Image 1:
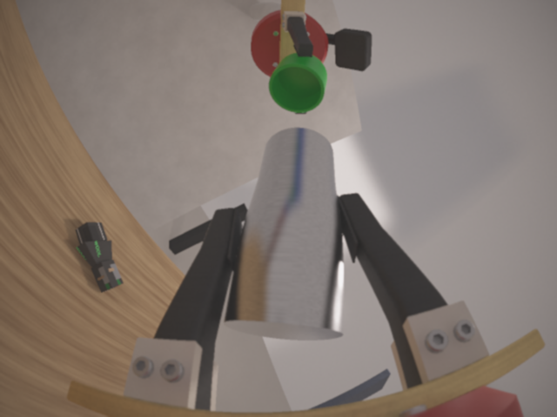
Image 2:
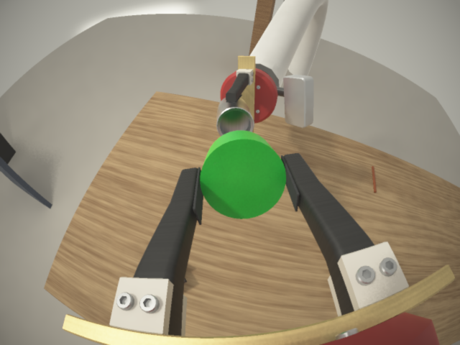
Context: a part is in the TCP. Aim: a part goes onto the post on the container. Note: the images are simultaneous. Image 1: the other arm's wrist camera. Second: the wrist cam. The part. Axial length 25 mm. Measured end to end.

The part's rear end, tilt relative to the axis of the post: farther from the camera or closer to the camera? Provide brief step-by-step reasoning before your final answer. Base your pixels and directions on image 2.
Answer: Leading end at (240, 164)
20 mm back along its center line: (242, 177)
If it were straight, that would be at (243, 182)
The difference has a component of 4.6 px closer to the camera
At about 1.84 px/mm, that's 4.6 / 1.84 = 2.5 mm
Its rear end leans asin(2.5 / 20) = 7° that way, so its leading end points farther from the camera
So: Closer
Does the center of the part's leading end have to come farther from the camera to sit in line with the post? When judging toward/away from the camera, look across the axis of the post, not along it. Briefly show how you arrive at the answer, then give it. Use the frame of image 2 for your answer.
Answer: Image 2: leading end at (240, 164), post at (235, 125)
Image 1: leading end at (296, 89), post at (299, 154)
Let g be the gap along the axis, d the offset away from image 2's camera, and s the offset to the right in image 2
s ≈ -0.6 mm
In image 2 it looks 21.9 mm out along the axis: 0.25 g + 0.97 d + 0.01 s = 21.9
In image 1 it looks 45.3 mm out along the axis: 0.66 g + 0.02 d + 0.75 s = 45.3
Solving: g = 69.2 mm, d = 4.8 mm
So: No
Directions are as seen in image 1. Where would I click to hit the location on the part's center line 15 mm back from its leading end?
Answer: (299, 80)
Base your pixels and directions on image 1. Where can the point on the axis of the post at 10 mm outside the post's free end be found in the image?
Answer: (299, 141)
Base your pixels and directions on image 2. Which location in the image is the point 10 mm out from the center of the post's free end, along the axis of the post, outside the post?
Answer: (235, 128)
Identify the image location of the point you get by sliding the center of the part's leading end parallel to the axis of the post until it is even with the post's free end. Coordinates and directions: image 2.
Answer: (235, 131)
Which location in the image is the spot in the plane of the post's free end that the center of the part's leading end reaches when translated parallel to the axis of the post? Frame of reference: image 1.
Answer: (288, 154)
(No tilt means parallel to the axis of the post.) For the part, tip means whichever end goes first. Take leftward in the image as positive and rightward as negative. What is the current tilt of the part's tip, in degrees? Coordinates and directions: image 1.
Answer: 7°
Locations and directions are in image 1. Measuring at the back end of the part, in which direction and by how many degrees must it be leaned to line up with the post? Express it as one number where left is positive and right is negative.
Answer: +7°
